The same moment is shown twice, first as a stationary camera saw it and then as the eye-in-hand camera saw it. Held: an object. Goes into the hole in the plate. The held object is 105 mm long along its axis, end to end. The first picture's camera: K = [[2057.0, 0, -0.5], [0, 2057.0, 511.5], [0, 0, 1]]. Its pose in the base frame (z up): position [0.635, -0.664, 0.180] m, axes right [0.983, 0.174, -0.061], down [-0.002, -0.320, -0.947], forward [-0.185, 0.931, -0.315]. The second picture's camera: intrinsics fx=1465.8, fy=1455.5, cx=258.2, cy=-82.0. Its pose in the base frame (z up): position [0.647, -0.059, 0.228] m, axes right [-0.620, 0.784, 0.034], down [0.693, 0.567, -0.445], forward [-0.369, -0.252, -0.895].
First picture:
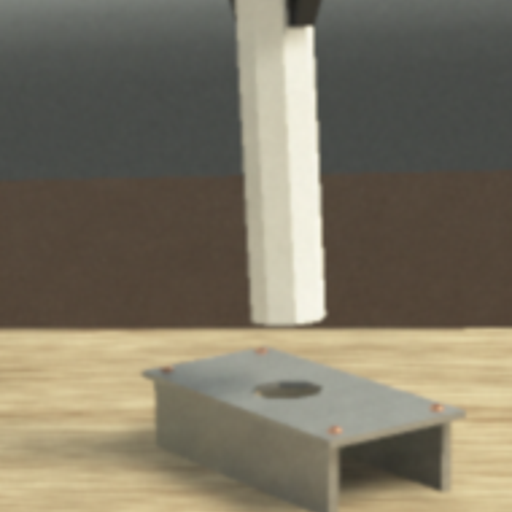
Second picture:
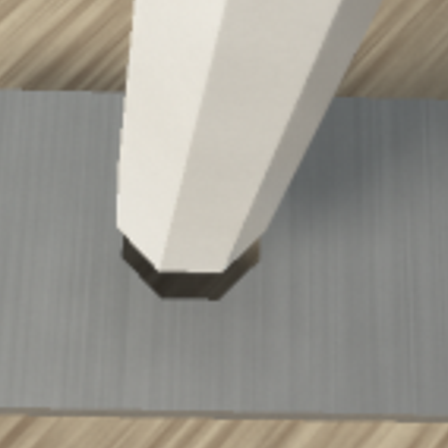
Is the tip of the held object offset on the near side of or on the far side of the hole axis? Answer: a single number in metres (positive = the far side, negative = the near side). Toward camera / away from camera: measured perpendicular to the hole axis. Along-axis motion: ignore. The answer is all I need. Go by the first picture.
0.0007
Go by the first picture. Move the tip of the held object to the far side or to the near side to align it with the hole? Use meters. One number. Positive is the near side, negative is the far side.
0.0007
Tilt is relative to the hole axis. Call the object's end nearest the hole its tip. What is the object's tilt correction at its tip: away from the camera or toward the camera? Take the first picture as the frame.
The tip needs 4° away from the camera.
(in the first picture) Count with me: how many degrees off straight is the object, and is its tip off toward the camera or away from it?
4 degrees, toward the camera.
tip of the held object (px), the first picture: [288, 318]
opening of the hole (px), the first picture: [287, 389]
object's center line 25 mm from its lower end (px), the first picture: [284, 230]
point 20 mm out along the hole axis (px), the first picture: [285, 321]
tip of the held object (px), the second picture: [192, 197]
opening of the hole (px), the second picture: [192, 230]
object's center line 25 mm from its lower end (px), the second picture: [208, 141]
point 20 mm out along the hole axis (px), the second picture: [191, 191]
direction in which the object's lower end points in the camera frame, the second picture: [-0.11, 0.43, 0.90]
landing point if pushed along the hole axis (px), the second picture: [193, 237]
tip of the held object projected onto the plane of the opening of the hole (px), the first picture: [289, 389]
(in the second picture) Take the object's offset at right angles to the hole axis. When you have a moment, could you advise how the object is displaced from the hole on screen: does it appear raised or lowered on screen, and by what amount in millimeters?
Lowered, 0.9 mm
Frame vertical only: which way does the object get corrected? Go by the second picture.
Toward the top
